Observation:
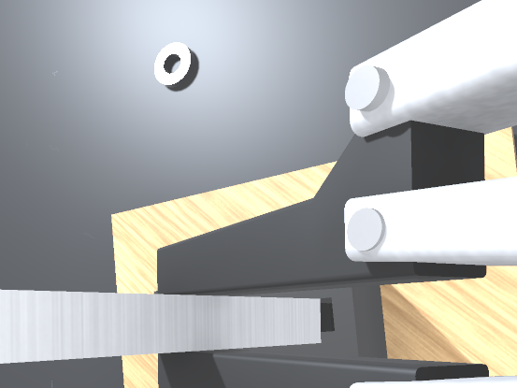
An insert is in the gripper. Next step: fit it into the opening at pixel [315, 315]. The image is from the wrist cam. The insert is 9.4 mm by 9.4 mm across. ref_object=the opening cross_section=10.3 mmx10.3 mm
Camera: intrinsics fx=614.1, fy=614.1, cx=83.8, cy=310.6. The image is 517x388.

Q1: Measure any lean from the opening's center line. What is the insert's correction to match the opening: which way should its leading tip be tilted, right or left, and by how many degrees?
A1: Left, 12 degrees

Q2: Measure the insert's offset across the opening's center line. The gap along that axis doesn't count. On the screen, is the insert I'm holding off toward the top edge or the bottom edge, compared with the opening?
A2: bottom

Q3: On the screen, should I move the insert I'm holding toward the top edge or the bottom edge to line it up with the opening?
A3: top

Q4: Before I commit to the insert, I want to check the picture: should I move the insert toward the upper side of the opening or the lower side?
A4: Move it toward the upper side in the picture.

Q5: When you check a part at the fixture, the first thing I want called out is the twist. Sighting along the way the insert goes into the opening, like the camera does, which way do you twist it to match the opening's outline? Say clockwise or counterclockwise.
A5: counterclockwise

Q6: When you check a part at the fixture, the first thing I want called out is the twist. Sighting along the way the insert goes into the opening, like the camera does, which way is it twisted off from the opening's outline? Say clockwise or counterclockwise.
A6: clockwise

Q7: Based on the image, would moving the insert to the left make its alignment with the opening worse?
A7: No

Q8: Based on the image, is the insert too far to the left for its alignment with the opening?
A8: No

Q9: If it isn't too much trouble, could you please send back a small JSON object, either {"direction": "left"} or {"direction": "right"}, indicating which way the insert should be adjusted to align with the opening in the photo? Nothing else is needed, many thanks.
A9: {"direction": "left"}
